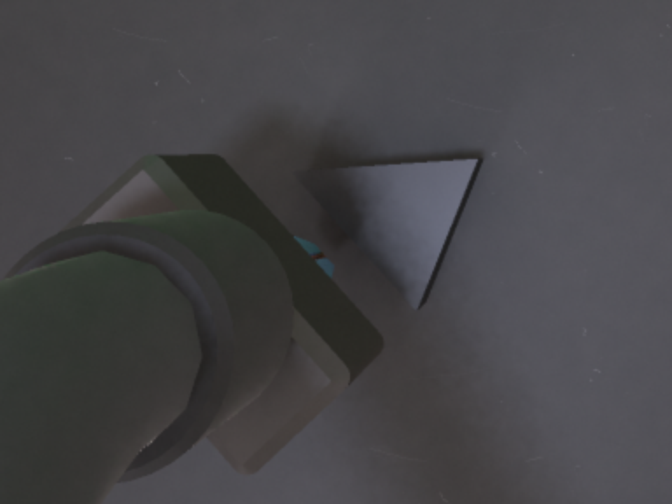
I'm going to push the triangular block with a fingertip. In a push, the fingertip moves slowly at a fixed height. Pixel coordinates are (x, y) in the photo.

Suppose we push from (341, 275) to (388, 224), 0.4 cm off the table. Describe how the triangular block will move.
It slides along with almost no turn.
